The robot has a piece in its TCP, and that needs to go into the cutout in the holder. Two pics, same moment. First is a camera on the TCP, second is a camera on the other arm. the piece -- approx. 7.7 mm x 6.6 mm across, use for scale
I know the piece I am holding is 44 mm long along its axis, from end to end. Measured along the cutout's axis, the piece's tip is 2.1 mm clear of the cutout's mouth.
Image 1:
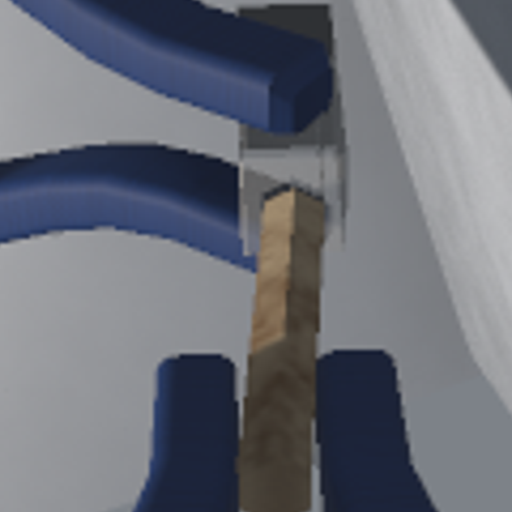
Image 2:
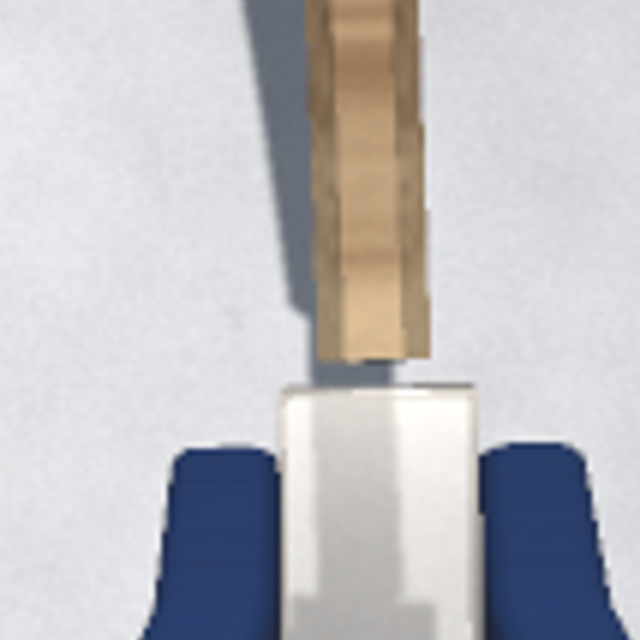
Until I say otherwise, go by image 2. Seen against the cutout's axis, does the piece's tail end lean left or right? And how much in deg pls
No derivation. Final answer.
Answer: left, 1 degree

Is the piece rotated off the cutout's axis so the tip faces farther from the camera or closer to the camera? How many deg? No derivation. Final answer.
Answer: farther, 5 degrees

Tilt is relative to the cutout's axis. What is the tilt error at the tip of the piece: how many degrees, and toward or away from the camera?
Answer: 5° away from the camera

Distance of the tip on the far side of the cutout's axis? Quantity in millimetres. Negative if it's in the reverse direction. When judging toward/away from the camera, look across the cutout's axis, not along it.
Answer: 0.0

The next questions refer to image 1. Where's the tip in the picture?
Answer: (294, 218)

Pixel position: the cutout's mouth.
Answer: (293, 208)

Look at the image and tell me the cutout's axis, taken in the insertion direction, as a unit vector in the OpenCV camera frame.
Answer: [-0.03, -0.70, 0.72]

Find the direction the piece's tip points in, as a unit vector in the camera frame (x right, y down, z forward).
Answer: [0.06, -0.68, 0.73]

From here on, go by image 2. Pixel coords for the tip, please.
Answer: (374, 360)

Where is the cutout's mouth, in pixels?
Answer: (377, 391)

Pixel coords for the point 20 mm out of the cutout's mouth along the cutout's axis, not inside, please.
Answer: (374, 98)

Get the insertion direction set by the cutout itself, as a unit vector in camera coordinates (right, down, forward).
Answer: [0.01, 1.00, -0.02]

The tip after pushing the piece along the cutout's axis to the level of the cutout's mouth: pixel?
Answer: (375, 391)

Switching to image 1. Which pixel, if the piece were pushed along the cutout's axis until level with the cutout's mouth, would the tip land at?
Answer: (293, 207)

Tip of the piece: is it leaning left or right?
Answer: Right.

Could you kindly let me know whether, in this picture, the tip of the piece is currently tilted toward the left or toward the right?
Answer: The tip is tilted toward the right.
